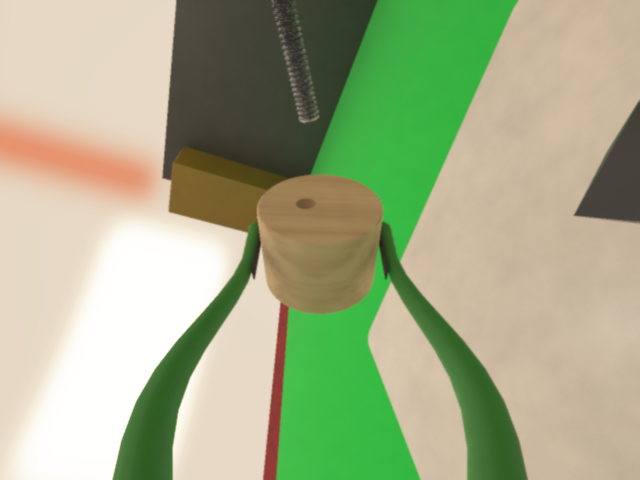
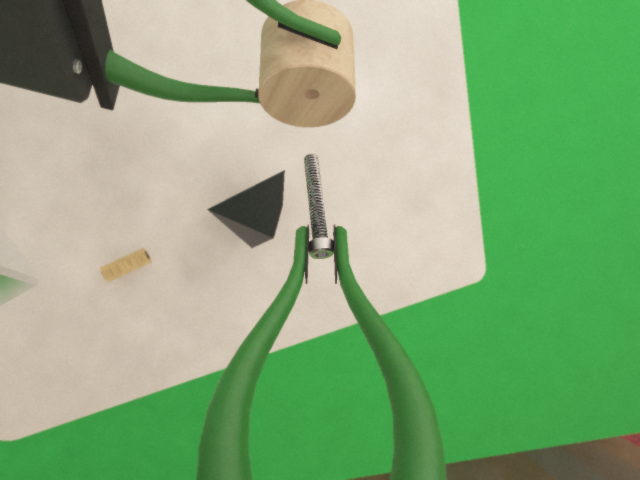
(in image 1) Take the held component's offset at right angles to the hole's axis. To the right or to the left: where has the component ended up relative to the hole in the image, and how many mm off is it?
To the right, 1.7 mm
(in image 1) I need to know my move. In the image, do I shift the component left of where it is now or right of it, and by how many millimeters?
Left of it, 1.7 mm
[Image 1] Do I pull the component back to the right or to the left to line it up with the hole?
left
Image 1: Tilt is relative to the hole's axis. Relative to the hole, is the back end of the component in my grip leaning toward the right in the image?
No
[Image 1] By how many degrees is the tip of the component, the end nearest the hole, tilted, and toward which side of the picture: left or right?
12° to the right
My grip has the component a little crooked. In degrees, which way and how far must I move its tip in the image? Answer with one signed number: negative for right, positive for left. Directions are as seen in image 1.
12°
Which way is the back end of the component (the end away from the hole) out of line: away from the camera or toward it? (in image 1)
Away from the camera
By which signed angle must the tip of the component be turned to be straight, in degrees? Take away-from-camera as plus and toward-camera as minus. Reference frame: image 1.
+2°
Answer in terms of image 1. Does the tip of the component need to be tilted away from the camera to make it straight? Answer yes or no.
yes
